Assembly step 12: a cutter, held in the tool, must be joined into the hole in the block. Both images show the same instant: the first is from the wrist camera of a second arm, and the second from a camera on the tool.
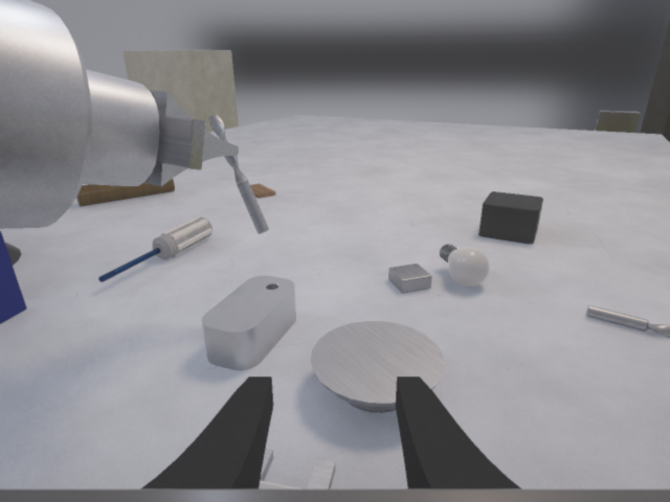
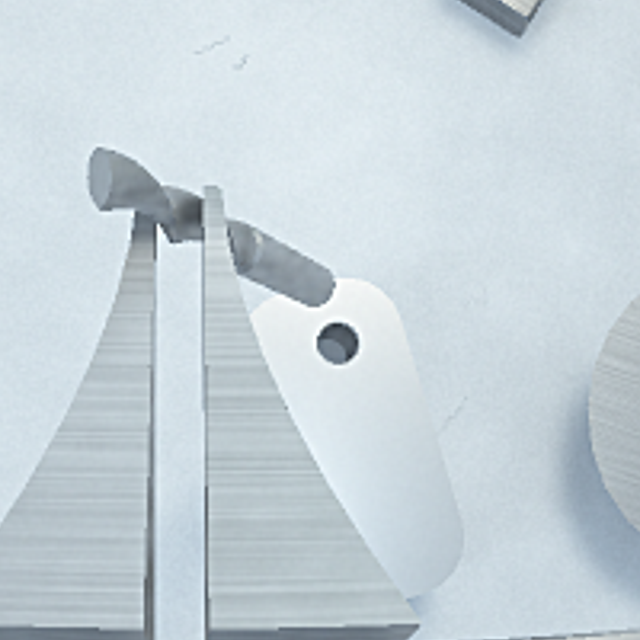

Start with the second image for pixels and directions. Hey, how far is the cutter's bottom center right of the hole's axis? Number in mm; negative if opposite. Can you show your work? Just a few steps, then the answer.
Bottom at [316, 286], hole at [338, 342]
Gap along the axis ≈ 28.4 mm
Pushed straight in, it lands at [299, 322]
Its miss has a component of 38.3 px left
Scale that way ≈ 5.78 px/mm
Offset = 38.3 / 5.78 = 6.6 mm
=> -6.6
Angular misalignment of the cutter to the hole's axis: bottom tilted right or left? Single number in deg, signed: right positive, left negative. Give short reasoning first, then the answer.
Bottom at [316, 286]
50 mm back along its center line: [160, 207]
If it were straight, that would be at [363, 186]
The difference has a component of 201.1 px left
At about 9.06 px/mm, that's 201.1 / 9.06 = 22.2 mm
Its upper end leans asin(22.2 / 50) = 26° that way, so its bottom points right
=> +26
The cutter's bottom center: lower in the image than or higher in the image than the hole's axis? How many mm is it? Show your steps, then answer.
Bottom at [316, 286], hole at [338, 342]
Gap along the axis ≈ 28.4 mm
Pushed straight in, it lands at [299, 322]
Its miss has a component of 20.4 px up in the image
Scale that way ≈ 5.71 px/mm
Offset = 20.4 / 5.71 = 3.6 mm
=> Higher, 3.6 mm
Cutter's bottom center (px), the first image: [263, 232]
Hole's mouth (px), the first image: [272, 286]
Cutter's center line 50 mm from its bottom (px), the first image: [224, 141]
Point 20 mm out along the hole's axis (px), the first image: [269, 252]
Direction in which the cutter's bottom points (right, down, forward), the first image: [0.38, 0.92, 0.14]
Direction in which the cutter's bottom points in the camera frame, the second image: [0.44, 0.25, 0.86]
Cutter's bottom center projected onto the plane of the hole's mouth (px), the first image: [267, 280]
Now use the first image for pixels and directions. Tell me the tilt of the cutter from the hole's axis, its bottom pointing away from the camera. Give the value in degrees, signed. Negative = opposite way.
-19
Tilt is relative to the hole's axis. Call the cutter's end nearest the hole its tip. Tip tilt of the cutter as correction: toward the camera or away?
As correction, the tip should be tilted 19° away from the camera.
